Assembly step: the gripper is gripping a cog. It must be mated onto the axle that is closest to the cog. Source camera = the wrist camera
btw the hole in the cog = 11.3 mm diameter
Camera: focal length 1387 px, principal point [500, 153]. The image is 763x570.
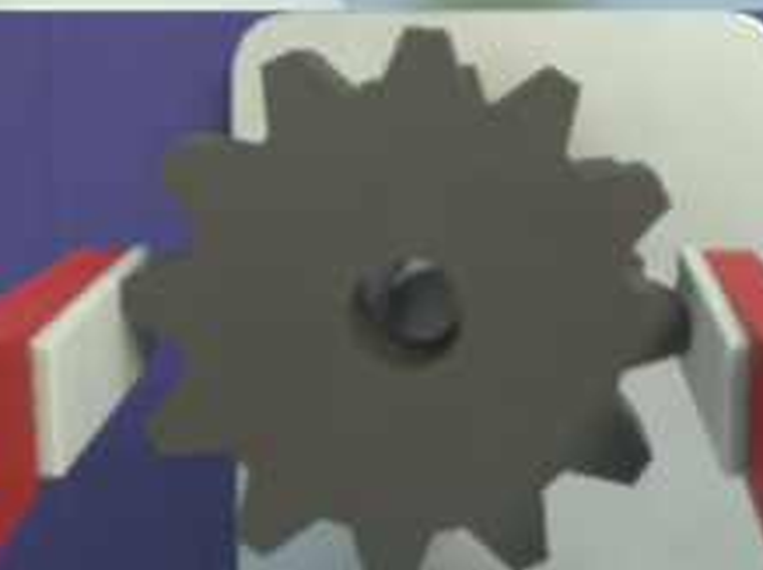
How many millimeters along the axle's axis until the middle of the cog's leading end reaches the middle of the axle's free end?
Can't tell exactly from nearly end-on: roughly 0 to 8 mm. A look from the side would settle it.
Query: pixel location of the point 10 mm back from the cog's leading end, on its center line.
[410, 304]
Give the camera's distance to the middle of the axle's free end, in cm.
15.5 cm
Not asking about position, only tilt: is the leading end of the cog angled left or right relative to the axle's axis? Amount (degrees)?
0°
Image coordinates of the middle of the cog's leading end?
[416, 289]
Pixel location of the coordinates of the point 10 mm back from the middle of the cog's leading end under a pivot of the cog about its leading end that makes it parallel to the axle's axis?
[410, 304]
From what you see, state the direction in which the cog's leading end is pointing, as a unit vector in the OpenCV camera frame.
[0.01, -0.06, 1.00]
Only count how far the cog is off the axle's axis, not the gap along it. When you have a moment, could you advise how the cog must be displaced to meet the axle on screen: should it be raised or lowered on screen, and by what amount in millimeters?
Lowered, 3.1 mm
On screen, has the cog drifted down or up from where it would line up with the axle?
Up
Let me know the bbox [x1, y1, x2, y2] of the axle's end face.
[384, 268, 480, 364]
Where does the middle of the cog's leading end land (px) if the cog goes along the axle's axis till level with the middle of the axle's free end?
[416, 288]
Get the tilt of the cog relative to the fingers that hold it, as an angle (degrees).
6
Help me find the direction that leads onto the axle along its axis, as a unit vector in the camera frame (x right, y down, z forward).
[0.00, -0.06, 1.00]
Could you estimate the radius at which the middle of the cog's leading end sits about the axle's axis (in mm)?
3.6
